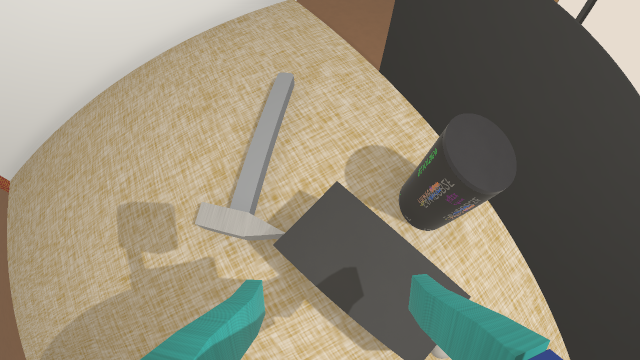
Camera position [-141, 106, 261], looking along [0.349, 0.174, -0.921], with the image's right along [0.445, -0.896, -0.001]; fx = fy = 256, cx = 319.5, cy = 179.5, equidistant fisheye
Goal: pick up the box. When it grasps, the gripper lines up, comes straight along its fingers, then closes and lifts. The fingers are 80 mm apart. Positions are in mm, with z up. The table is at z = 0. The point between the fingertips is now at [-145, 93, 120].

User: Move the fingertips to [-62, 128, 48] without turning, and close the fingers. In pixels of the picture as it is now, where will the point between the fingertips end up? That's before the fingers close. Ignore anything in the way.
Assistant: [337, 189]

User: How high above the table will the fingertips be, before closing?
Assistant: 48 mm

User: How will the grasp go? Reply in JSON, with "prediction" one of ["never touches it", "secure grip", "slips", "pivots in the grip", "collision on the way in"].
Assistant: {"prediction": "slips"}

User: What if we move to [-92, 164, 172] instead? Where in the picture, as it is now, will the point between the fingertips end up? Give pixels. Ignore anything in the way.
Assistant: [253, 112]

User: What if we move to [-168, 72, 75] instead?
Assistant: [346, 335]

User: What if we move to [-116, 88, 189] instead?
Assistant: [411, 228]

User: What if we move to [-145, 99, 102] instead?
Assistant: [327, 292]
